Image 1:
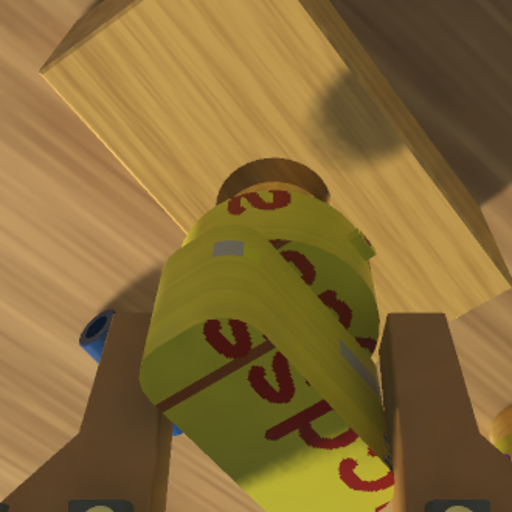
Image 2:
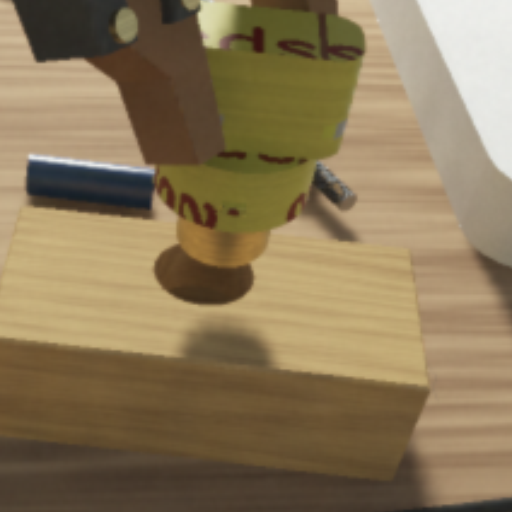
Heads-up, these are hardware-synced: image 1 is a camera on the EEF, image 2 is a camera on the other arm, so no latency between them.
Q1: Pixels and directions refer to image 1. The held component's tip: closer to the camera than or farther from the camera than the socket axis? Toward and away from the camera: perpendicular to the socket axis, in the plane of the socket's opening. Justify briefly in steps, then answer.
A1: Image 1: tip at (274, 227), socket at (273, 209)
Image 2: tip at (221, 238), socket at (204, 272)
Let g be the gap along the axis, d the offset away from image 1's camera, and s the offset to the right in image 1
s ≈ 0.1 mm
In image 1 it looks 3.2 mm out along the axis: 0.54 g + 0.84 d = 3.2
In image 2 it looks 7.2 mm out along the axis: 0.78 g + 0.34 d - 0.52 s = 7.2
Solving: g = 10.6 mm, d = -3.0 mm
Final answer: closer
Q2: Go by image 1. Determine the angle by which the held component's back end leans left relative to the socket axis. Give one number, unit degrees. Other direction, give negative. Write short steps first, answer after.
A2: Tip at (274, 227)
30 mm back along its center line: (272, 350)
If it were straight, that would be at (274, 350)
The difference has a component of 1.1 px left
At about 7.26 px/mm, that's 1.1 / 7.26 = 0.2 mm
Its back end leans asin(0.2 / 30) = 0° that way
Final answer: 0
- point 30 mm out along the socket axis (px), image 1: (273, 316)
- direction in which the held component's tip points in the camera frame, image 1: [0.00, -0.39, 0.92]
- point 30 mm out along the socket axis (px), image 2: (223, 149)
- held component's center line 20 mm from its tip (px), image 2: (236, 153)
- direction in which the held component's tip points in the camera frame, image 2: [-0.06, 0.64, 0.77]
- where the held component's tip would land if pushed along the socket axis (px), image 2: (214, 278)
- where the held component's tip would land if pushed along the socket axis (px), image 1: (274, 195)
